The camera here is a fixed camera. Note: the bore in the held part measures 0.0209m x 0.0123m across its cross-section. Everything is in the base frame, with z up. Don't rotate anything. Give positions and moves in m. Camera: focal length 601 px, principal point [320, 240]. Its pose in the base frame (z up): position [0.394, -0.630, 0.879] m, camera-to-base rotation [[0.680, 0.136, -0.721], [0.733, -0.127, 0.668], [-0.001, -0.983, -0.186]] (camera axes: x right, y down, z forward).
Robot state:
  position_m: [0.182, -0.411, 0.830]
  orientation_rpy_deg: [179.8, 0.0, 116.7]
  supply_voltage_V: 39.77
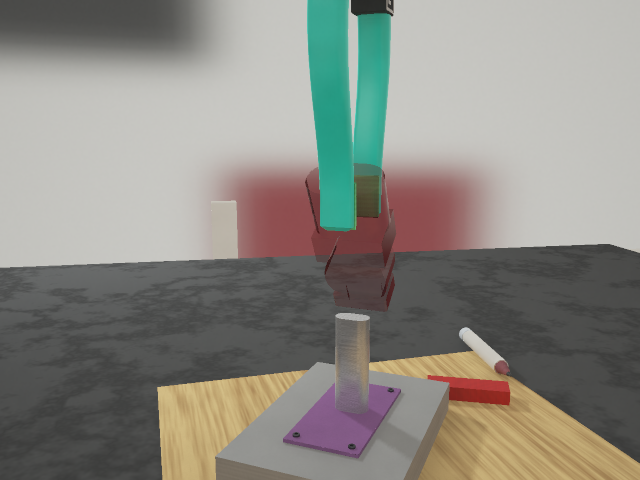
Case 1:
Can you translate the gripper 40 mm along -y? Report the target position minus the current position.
[0.000, -0.040, 0.000]
